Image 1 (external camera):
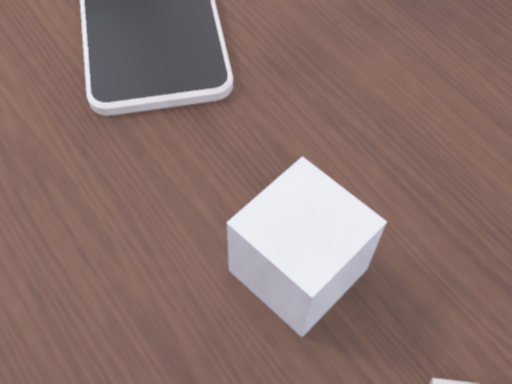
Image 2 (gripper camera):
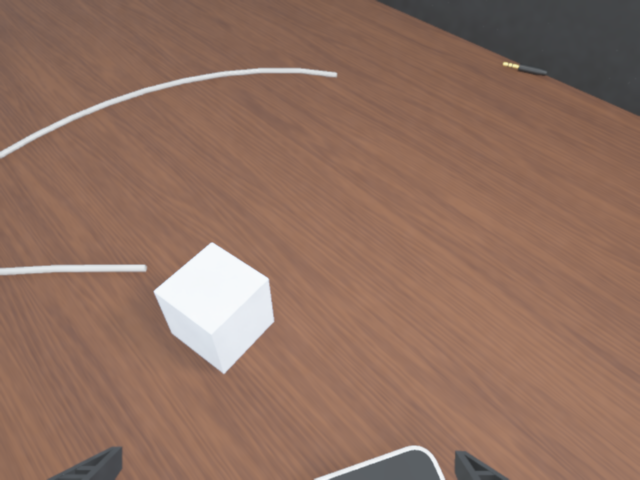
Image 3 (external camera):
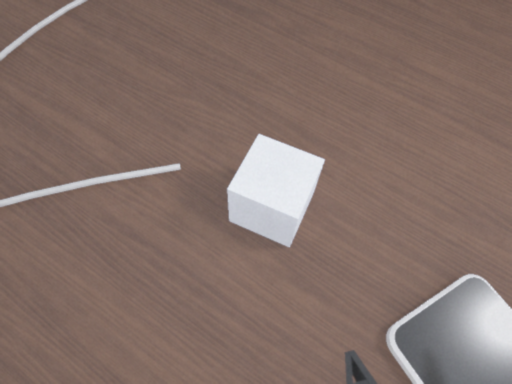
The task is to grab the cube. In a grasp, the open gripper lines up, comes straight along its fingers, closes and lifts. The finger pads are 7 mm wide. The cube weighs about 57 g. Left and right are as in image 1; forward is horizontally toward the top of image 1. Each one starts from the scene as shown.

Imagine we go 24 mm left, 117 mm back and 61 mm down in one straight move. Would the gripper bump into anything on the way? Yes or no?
Yes

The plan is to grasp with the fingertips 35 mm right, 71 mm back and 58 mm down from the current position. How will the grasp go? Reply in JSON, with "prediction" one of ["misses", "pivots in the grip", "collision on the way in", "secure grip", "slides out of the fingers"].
{"prediction": "misses"}

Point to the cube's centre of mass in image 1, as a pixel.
[302, 247]

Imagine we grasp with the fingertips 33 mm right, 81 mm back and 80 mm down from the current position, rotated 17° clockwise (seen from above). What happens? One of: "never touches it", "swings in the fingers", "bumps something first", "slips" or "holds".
slips

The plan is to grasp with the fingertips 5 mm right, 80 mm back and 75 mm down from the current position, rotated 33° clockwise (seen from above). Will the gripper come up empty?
Yes.

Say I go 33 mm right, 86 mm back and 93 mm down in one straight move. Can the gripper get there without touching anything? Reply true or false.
false
